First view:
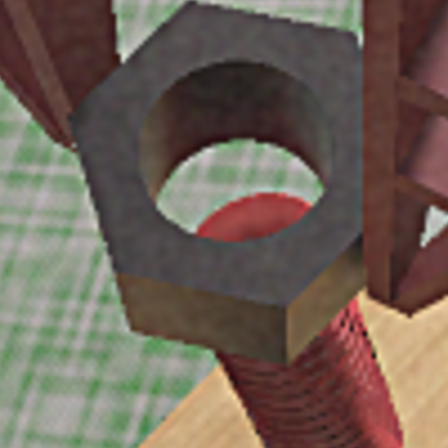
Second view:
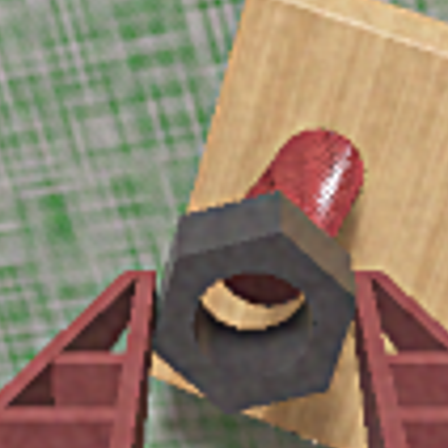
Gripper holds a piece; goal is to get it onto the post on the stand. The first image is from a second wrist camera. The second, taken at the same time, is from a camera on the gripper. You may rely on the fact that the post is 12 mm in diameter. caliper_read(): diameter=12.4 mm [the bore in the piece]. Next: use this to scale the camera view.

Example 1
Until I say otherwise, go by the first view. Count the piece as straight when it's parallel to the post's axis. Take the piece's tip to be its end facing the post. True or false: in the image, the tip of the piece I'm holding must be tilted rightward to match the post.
True

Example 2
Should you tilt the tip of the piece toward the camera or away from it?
toward

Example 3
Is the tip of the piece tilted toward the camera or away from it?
away

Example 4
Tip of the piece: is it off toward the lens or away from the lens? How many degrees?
Away from the lens, 14°
